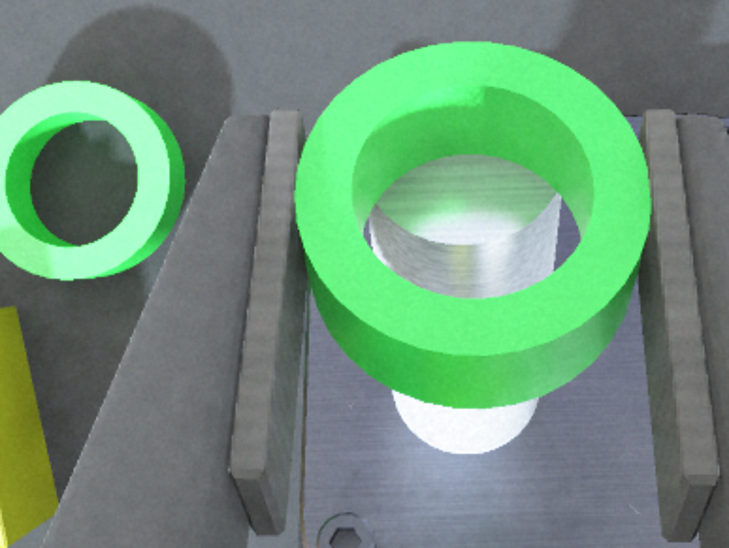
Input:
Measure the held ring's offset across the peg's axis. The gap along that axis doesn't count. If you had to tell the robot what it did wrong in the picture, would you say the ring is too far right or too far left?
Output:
I'd say it's too far right.

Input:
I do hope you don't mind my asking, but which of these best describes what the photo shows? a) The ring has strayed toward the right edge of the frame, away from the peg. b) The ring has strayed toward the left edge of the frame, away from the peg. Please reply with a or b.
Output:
a

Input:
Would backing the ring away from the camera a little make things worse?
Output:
No

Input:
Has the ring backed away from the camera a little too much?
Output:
No

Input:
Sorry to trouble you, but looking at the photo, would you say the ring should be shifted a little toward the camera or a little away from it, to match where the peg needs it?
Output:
away
